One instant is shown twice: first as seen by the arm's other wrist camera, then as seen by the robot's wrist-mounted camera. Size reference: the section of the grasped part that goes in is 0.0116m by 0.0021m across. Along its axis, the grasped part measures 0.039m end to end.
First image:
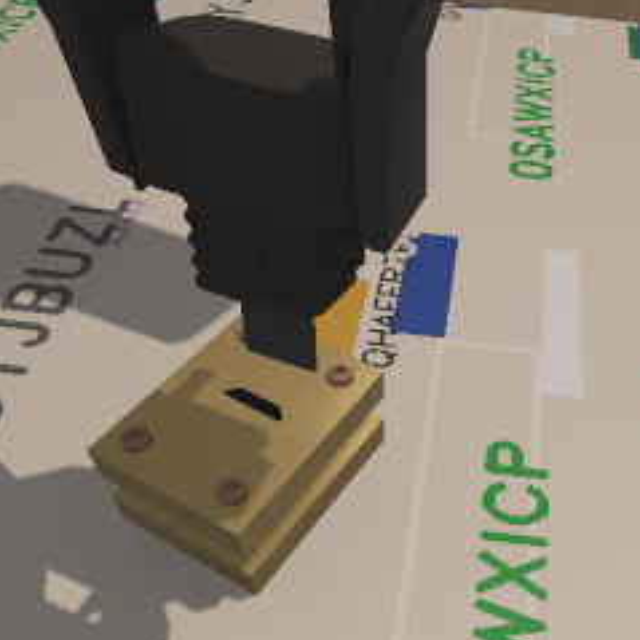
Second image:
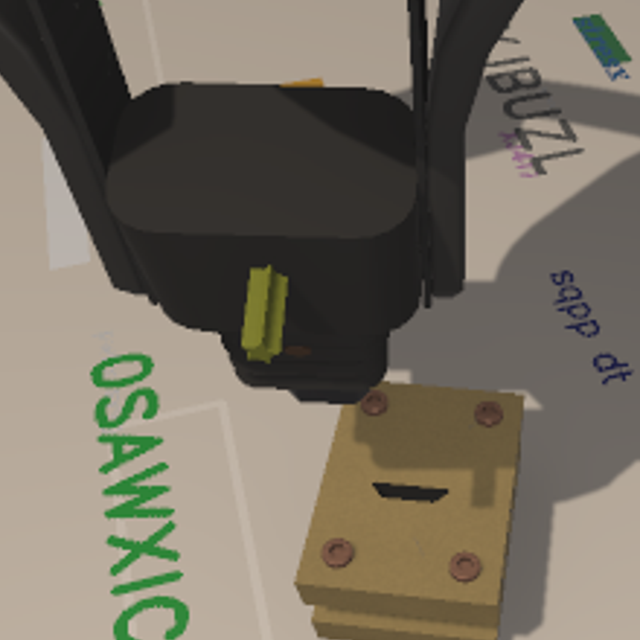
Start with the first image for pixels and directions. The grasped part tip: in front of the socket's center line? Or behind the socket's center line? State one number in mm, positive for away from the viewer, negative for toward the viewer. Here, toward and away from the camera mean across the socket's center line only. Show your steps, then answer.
The first image: tip at (284, 358), socket at (255, 402)
The second image: tip at (328, 397), socket at (409, 492)
Let g be the gap along the axis, d the offset away from the first image's camera, and s the offset to the right in the first image
s ≈ 5.7 mm
In the first image it looks 5.5 mm out along the axis: 0.68 g + 0.73 d - 0.02 s = 5.5
In the second image it looks 14.6 mm out along the axis: 0.58 g - 0.71 d - 0.39 s = 14.6
Solving: g = 18.0 mm, d = -9.0 mm
=> -9.0
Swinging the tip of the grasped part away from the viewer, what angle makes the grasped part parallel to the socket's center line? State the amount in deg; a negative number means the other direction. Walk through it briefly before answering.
Tip at (284, 358)
30 mm back along its center line: (266, 142)
If it were straight, that would be at (254, 161)
The difference has a component of 20.8 px away from the viewer
At about 4.91 px/mm, that's 20.8 / 4.91 = 4.2 mm
Its tail end leans asin(4.2 / 30) = 8° that way, so its tip points toward the viewer
=> 8
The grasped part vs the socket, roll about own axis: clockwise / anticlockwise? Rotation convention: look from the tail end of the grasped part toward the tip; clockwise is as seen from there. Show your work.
Across its tip, its midline runs from (252, 347) to (317, 368)
Matched to the socket, that would run from (255, 345) to (315, 371)
So it's rolled about 7° anticlockwise
=> Anticlockwise
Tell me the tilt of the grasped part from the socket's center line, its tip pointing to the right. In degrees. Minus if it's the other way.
-4
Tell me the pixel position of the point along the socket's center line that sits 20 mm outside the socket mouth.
(235, 310)
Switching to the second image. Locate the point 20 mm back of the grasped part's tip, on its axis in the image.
(303, 299)
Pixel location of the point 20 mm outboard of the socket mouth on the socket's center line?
(397, 407)
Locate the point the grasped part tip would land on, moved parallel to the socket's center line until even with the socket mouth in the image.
(348, 474)
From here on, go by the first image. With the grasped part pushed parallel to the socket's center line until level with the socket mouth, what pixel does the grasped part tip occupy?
(297, 436)
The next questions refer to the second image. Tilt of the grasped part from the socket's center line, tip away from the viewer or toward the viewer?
Away
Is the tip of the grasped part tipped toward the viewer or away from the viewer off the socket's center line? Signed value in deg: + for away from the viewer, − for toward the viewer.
9
